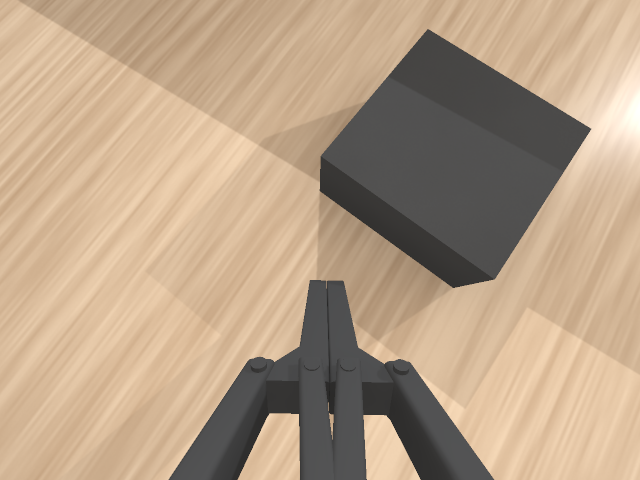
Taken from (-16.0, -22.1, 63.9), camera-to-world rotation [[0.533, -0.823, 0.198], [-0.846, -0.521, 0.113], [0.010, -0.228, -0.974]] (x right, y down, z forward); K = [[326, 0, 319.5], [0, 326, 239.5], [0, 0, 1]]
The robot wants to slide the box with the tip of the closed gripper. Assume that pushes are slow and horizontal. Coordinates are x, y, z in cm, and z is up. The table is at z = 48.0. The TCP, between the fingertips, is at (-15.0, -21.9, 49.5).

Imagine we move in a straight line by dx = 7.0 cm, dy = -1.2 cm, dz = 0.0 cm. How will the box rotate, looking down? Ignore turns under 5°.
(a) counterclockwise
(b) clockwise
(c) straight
c
